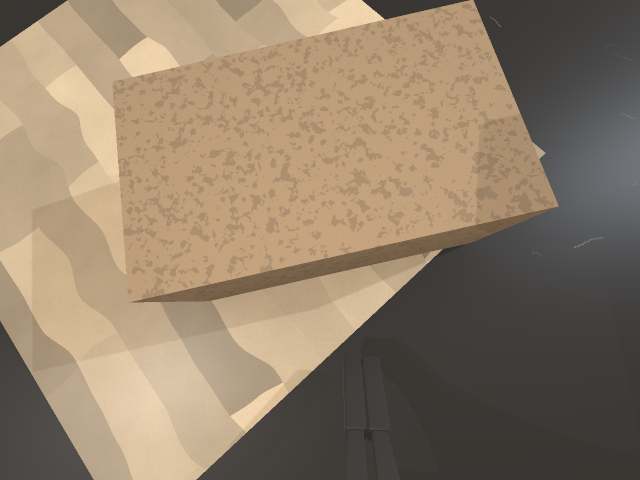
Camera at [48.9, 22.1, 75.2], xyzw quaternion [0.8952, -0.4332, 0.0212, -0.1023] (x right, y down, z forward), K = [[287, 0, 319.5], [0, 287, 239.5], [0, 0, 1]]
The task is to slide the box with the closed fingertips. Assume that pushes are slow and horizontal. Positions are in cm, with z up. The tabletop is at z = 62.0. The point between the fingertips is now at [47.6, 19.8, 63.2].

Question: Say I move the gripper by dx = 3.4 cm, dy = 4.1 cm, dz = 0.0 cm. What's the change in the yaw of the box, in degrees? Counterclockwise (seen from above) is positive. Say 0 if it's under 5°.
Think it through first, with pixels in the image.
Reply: The push goes from [360, 361] to [332, 232].
In the image, it goes mostly up.
The center of mass is at [319, 174]. Projected to the push's height, it's at [321, 188].
The push's line passes through the center of mass.
Pushing up, through the center of mass, slides it with almost no turn.
Answer: 0
